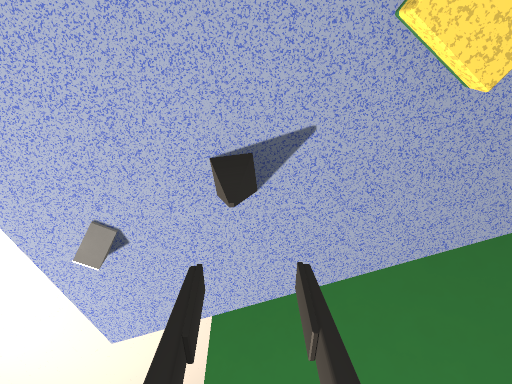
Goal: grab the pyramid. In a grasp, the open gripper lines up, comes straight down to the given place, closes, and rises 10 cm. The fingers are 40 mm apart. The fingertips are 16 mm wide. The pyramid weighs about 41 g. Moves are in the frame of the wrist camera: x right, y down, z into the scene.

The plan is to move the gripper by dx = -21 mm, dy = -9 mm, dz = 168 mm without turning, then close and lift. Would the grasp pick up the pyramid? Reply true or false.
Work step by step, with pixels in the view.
Open fingertips: [212, 220] and [252, 219]
Their height above the table: 38 mm
Way in: clear.
Between the pads: nothing. They close 13 mm to the side of it.
Answer: false

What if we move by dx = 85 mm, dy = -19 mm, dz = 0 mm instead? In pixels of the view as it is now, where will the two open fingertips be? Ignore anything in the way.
[400, 232] and [490, 231]

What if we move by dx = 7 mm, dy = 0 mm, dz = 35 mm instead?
[227, 258] and [300, 257]

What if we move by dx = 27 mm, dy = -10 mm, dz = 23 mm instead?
[264, 244] and [341, 243]

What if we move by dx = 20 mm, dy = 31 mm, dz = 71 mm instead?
[252, 292] and [311, 291]
